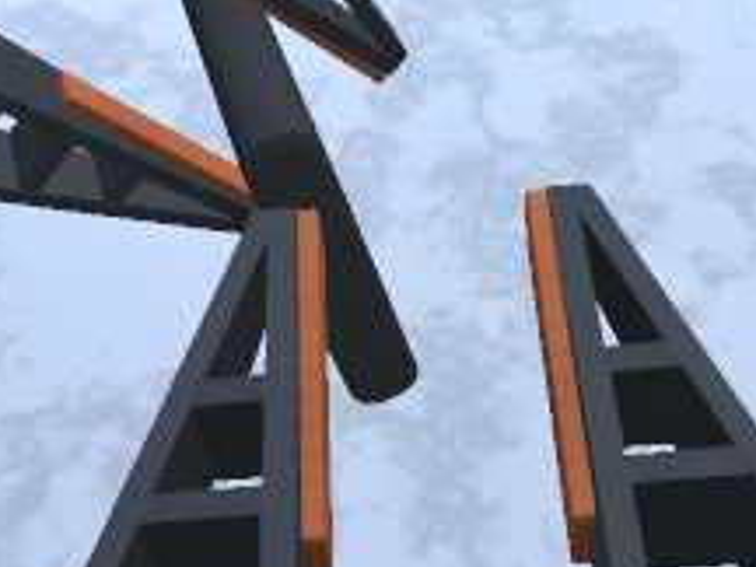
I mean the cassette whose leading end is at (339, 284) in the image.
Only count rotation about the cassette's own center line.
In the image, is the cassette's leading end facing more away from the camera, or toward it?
Toward

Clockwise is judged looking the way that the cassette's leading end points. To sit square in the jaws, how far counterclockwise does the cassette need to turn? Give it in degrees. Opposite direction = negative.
-30

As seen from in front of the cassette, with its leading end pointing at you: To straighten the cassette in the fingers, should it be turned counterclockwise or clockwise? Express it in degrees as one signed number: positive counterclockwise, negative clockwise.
30

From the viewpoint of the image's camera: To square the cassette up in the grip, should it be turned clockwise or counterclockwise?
Counterclockwise
